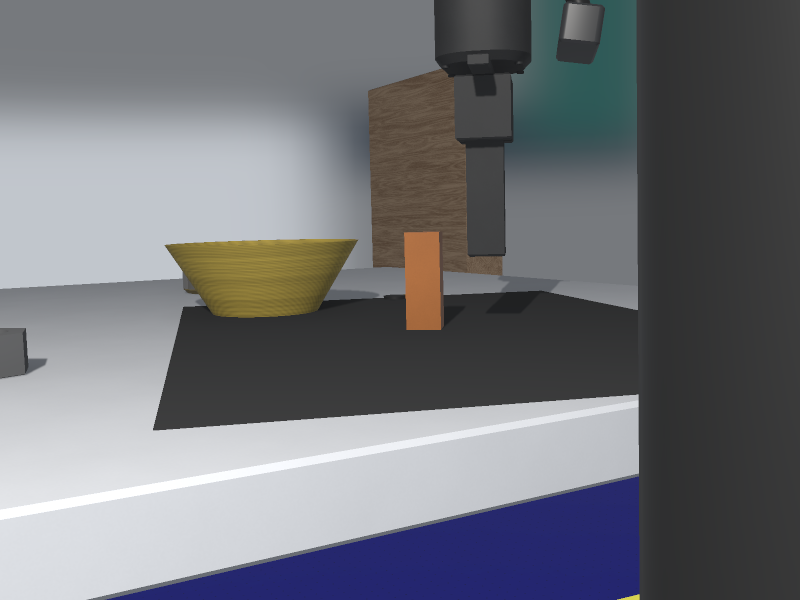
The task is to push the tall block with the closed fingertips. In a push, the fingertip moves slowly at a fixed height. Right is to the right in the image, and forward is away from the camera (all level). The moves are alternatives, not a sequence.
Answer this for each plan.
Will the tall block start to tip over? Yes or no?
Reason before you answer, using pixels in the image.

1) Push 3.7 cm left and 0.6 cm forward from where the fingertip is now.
Center of mass: (424, 280)
Path: (486, 256) to (427, 257)
The push is 4.6 cm up, and the edge of the base is 1.1 cm past the center of mass.
Tipping takes table friction over about 0.2, and most tables have more.
Answer: Yes

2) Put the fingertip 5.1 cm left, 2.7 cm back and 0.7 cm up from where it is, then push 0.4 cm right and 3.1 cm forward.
Center of mass: (424, 280)
Path: (407, 248) to (413, 246)
The push is 5.3 cm up, and the edge of the base is 1.1 cm past the center of mass.
Tipping takes table friction over about 0.2, and most tables have more.
Answer: Yes
